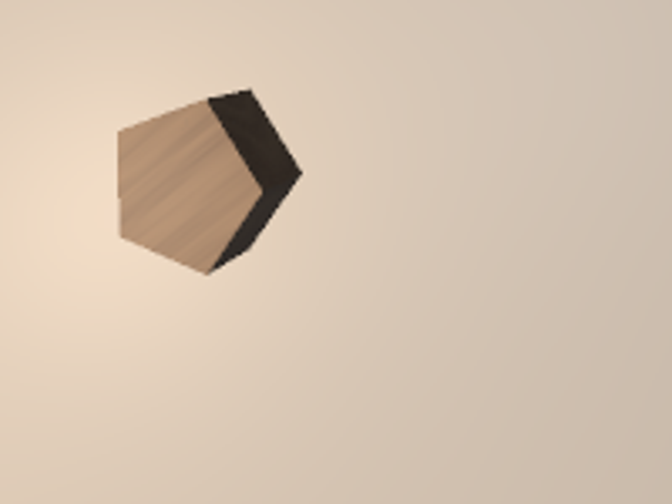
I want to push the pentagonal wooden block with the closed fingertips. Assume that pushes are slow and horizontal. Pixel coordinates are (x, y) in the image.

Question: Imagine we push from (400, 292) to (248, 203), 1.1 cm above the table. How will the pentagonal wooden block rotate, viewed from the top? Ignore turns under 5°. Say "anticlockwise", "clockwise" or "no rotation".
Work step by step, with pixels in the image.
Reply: In the image, it goes mostly left.
The center of mass is at (204, 177).
The push's line passes through the center of mass.
Pushing left, through the center of mass, slides it with almost no turn.
Answer: no rotation
